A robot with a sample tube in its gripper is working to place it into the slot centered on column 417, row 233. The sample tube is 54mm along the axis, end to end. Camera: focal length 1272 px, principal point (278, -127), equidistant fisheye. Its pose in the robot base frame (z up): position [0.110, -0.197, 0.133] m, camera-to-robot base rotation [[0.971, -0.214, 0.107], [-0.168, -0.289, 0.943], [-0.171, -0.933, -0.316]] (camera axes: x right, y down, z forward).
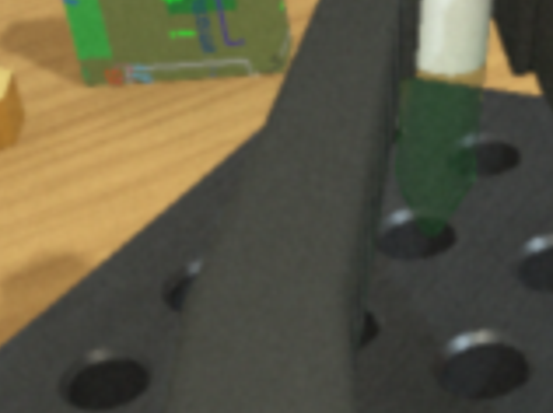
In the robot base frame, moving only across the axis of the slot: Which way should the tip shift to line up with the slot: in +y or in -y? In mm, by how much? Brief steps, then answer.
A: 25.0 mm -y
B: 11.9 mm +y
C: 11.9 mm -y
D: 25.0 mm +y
Move right ≈ -1.6 mm, along [0.98, -0.19, 0.00]
Move away from the camera ≈ 11.8 mm, along [0.19, 0.98, 0.00]
y: -1.6 × -0.19 + 11.8 × 0.98 = 11.9 mm
So: B

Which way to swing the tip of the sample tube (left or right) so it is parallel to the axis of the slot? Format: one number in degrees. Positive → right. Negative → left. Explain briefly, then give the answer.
Tip at (429, 230)
30 mm back along its center line: (447, 26)
If it were straight, that would be at (398, 20)
The difference has a component of 46.9 px right
At about 8.7 px/mm, that's 46.9 / 8.7 = 5.4 mm
Its back end leans asin(5.4 / 30) = 10° that way, so its tip points left
So: +10

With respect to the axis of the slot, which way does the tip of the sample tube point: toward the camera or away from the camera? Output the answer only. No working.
away

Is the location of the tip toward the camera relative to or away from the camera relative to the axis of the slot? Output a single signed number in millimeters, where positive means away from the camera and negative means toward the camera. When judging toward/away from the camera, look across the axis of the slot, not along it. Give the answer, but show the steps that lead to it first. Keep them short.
Tip at (429, 230), slot at (417, 233)
Gap along the axis ≈ 8.5 mm
Pushed straight in, it lands at (436, 282)
Its miss has a component of 52.1 px toward the camera
Scale that way ≈ 4.4 px/mm
Offset = 52.1 / 4.4 = 11.8 mm
So: -11.8

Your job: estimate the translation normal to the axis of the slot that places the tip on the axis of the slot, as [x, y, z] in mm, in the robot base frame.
[0.6, 11.9, 0.0]

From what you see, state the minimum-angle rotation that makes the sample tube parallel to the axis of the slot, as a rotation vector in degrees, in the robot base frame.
[-6, -9, 0]

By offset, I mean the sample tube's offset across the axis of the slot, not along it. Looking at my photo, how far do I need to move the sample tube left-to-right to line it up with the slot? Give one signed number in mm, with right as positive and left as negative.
-1.6 mm

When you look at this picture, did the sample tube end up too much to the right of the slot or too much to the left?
right

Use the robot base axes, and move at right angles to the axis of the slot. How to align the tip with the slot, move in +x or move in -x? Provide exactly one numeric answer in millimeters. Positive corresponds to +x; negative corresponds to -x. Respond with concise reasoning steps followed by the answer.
Move right ≈ -1.6 mm, along [0.98, -0.19, 0.00]
Move away from the camera ≈ 11.8 mm, along [0.19, 0.98, 0.00]
x: -1.6 × 0.98 + 11.8 × 0.19 = 0.7 mm
So: +0.7

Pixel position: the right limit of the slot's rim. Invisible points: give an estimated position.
(454, 227)

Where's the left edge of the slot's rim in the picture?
(379, 238)
